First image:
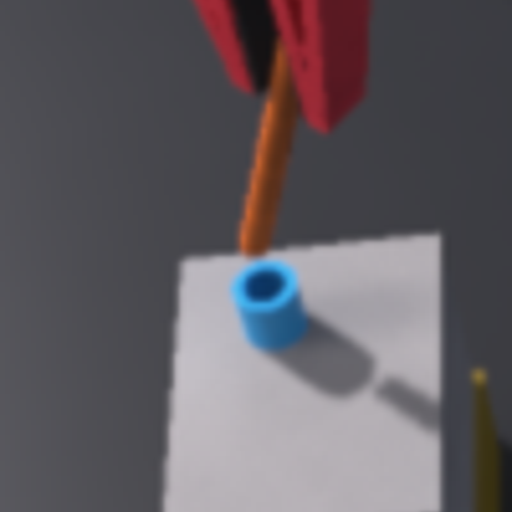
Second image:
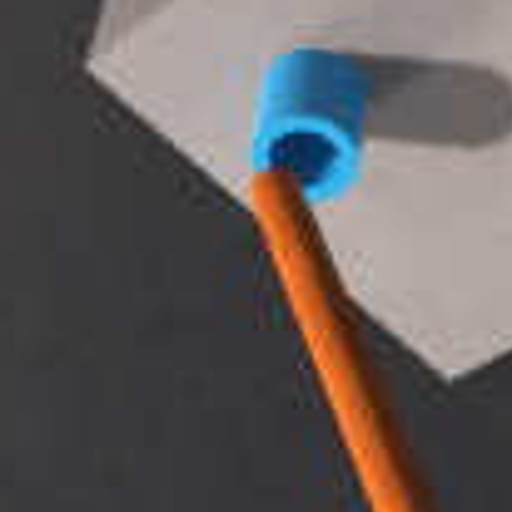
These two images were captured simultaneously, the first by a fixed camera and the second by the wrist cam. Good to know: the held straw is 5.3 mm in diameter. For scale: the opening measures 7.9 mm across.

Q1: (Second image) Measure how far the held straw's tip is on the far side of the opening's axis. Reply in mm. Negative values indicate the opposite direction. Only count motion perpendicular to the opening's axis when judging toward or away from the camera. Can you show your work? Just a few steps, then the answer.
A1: The second image: tip at (274, 187), opening at (305, 159)
The first image: tip at (255, 246), opening at (264, 285)
Let g be the gap along the axis, d the offset away from the second image's camera, and s the offset to the right in the second image
s ≈ -2.7 mm
In the second image it looks 3.3 mm out along the axis: 0.65 g + 0.76 d + 0.01 s = 3.3
In the first image it looks 7.1 mm out along the axis: 0.66 g - 0.32 d - 0.68 s = 7.1
Solving: g = 7.1 mm, d = -1.7 mm
So: -1.7
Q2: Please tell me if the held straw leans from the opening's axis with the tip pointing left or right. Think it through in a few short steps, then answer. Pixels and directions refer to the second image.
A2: Tip at (274, 187)
30 mm back along its center line: (356, 386)
If it were straight, that would be at (239, 399)
The difference has a component of 113.3 px right
At about 10.8 px/mm, that's 113.3 / 10.8 = 10.5 mm
Its back end leans asin(10.5 / 30) = 20° that way, so its tip points left
So: left
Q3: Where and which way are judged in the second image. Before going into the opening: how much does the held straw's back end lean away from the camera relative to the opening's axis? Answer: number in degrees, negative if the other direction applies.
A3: -5
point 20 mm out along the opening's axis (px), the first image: (242, 212)
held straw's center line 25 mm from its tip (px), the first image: (268, 178)
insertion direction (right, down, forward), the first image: [0.05, 0.69, 0.73]
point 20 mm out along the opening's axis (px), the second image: (285, 289)
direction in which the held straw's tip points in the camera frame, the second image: [-0.32, -0.75, 0.58]
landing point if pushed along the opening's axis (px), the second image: (281, 142)
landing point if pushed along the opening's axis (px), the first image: (262, 271)
